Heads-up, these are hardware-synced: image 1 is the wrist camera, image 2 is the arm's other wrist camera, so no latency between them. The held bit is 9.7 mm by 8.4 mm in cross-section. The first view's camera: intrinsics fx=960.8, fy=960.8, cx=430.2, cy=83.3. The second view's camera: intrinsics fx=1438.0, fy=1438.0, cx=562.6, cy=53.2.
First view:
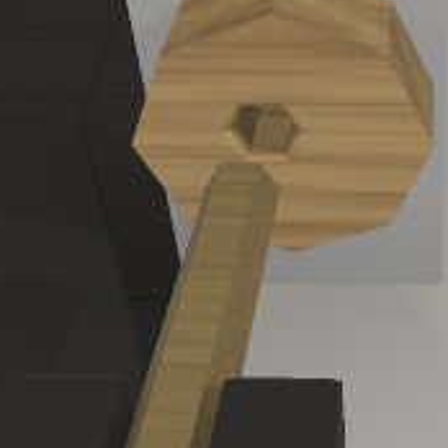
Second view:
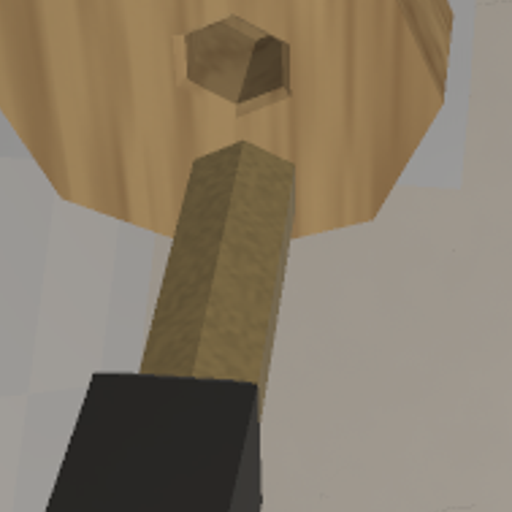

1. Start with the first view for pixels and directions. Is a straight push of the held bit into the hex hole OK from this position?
Not yet. Tilt the held bit's tail end 2 degrees away from the camera, pivoting on its tip. Move the held bit 1.1 mm right and 4.0 mm away from the camera. Then push it straight in.
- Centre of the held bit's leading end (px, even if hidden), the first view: (243, 185)
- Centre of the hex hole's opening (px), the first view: (263, 134)
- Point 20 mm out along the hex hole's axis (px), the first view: (241, 231)
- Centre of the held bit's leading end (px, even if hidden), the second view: (246, 179)
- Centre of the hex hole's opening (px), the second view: (232, 66)
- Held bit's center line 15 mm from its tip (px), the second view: (219, 307)
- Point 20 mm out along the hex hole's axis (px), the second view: (187, 209)
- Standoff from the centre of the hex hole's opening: 15.7 mm
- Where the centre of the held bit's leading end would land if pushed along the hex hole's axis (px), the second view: (276, 70)
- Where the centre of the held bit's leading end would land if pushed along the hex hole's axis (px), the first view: (261, 111)

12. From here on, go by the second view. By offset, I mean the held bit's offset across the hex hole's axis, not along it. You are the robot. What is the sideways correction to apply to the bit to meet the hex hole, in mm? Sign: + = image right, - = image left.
-4.0 mm
